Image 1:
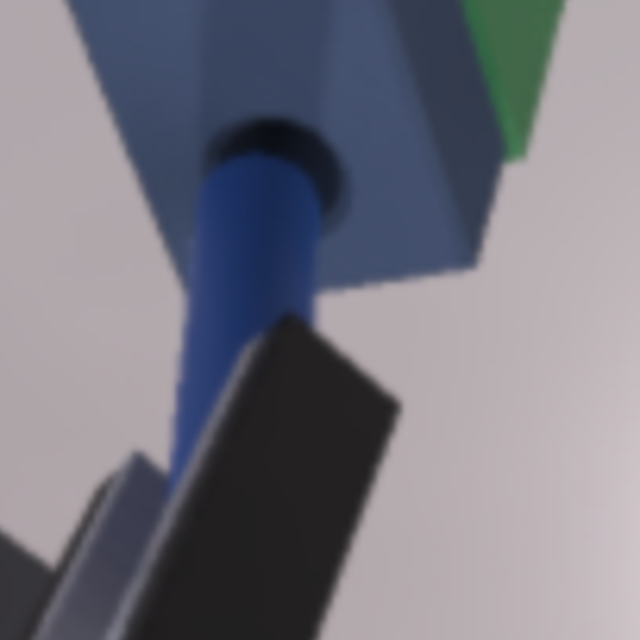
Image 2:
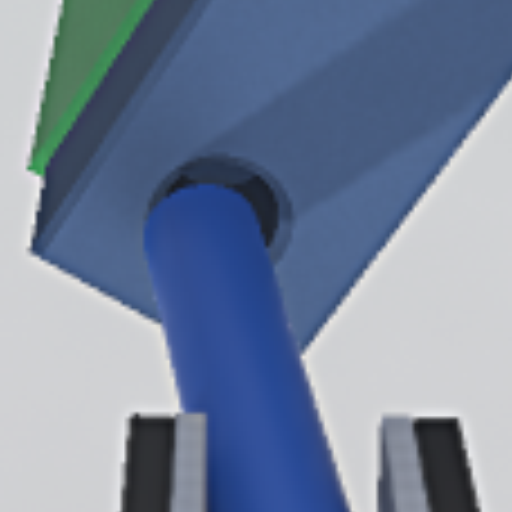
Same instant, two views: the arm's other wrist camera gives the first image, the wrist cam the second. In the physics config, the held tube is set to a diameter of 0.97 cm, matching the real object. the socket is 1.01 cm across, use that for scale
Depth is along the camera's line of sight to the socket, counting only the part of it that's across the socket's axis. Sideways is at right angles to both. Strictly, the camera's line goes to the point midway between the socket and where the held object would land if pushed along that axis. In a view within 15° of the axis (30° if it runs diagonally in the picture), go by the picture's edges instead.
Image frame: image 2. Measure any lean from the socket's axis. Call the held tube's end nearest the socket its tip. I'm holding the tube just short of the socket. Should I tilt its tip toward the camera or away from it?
Away from the camera.
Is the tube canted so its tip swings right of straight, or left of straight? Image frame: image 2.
Left
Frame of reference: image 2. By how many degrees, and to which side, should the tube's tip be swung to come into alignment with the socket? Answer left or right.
9 degrees, right
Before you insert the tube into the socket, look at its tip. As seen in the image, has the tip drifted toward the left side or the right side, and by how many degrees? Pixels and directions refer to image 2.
The left side, 9 degrees
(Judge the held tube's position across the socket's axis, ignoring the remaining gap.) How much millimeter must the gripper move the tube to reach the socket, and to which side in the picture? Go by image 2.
1.6 mm to the right
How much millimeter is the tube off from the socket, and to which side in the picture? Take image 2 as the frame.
1.6 mm to the left
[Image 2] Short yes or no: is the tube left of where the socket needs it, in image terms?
Yes
